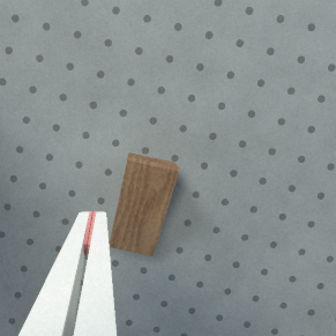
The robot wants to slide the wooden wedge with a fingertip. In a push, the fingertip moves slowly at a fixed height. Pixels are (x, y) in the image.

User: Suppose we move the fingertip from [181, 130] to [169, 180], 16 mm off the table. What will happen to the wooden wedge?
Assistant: It slides, and turns clockwise by about 10° (seen from above).

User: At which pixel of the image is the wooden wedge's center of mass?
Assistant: [144, 195]

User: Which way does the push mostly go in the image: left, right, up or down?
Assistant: down
